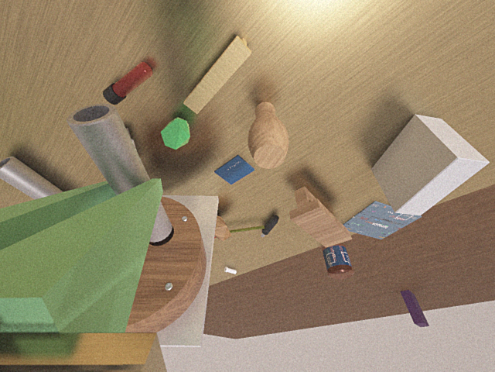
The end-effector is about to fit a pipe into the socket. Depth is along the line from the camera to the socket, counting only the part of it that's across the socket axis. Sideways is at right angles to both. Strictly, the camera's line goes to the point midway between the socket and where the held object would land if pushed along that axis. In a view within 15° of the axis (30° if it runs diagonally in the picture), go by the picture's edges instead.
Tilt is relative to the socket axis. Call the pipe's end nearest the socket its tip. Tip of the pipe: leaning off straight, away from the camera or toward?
Toward
